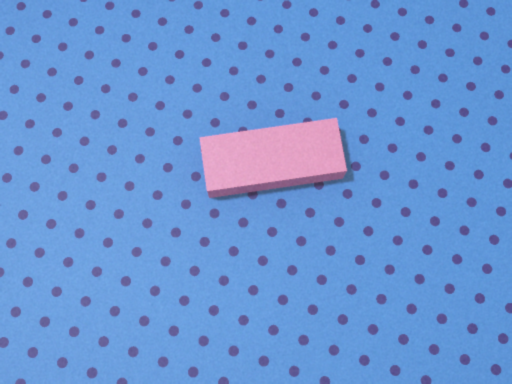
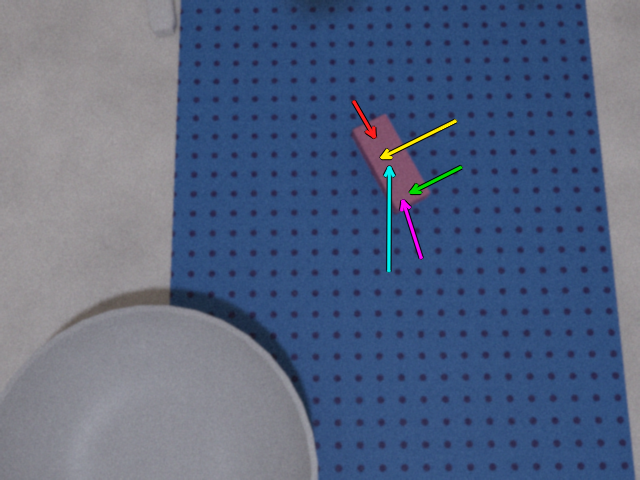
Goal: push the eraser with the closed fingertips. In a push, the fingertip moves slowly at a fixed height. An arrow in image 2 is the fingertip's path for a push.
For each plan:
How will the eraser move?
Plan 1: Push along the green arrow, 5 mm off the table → It slides, and turns clockwise by about 15° (seen from above).
